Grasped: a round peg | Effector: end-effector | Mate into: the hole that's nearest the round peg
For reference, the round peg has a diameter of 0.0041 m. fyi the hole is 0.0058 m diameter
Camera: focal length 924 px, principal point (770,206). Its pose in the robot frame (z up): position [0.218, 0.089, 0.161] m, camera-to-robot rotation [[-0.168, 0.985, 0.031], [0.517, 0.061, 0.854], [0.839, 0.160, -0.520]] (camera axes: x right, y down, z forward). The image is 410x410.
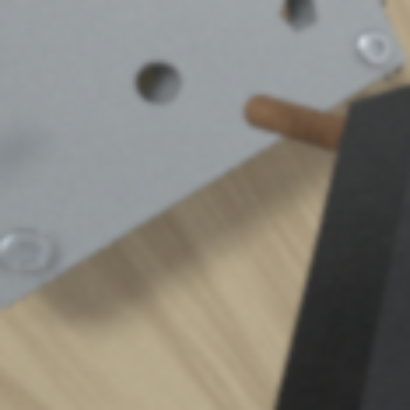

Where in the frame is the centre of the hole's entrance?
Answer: (159,83)

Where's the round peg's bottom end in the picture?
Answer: (260,111)

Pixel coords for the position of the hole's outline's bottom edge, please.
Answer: (156,104)

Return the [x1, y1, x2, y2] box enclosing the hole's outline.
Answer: [136, 62, 182, 104]

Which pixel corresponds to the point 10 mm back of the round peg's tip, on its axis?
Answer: (308,125)

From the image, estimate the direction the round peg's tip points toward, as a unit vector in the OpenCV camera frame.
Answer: [-0.82, -0.21, 0.53]

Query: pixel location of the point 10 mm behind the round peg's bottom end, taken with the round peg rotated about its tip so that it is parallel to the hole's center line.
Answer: (310,121)

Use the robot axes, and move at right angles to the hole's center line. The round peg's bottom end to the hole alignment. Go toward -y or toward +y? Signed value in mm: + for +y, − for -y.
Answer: +2.4

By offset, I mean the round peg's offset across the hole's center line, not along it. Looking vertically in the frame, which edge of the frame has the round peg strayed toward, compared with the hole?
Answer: The bottom edge

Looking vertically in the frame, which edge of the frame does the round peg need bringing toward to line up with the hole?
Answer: The top edge

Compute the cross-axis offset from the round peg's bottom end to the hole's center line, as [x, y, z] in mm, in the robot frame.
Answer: [-1.1, 2.4, 0.0]

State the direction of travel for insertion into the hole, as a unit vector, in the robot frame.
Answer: [0.00, 0.00, -1.00]

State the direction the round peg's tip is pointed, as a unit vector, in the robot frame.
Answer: [-0.05, 0.01, -1.00]

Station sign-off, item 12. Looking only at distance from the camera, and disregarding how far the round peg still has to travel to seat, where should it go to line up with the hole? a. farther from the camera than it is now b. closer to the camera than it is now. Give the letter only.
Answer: a

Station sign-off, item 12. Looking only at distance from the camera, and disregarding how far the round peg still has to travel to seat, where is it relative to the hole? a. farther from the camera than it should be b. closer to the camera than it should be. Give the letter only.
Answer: b
